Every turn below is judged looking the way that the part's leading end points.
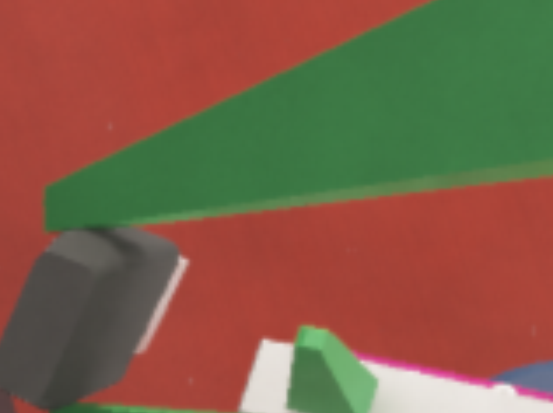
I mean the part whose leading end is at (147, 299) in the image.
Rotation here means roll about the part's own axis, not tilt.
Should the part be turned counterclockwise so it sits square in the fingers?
Yes
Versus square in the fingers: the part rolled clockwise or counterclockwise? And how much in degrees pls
26° clockwise
